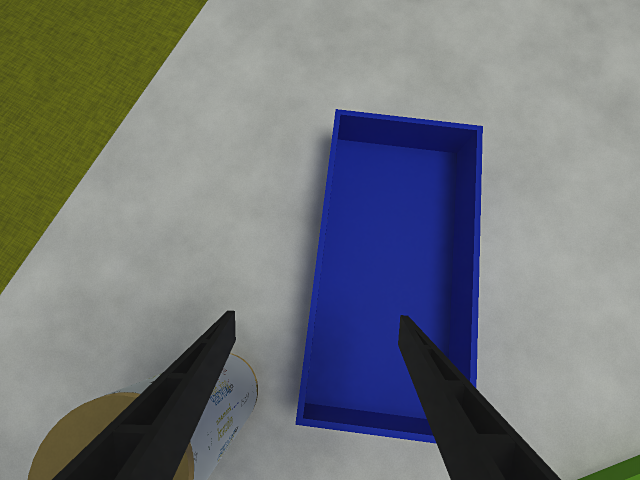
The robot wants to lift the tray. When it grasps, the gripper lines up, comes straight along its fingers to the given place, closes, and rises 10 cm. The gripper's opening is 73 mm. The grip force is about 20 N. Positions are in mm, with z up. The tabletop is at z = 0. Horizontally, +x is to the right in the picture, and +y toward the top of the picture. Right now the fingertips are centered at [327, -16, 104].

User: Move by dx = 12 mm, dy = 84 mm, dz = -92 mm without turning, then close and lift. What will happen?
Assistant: It's held firmly, and lifts cleanly.

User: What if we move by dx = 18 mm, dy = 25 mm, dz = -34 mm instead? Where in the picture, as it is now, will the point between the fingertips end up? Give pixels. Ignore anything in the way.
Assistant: [350, 278]

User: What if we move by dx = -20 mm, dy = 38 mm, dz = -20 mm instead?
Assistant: [280, 252]

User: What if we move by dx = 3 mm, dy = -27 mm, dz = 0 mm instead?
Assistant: [324, 392]

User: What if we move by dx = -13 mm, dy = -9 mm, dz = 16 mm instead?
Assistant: [283, 352]
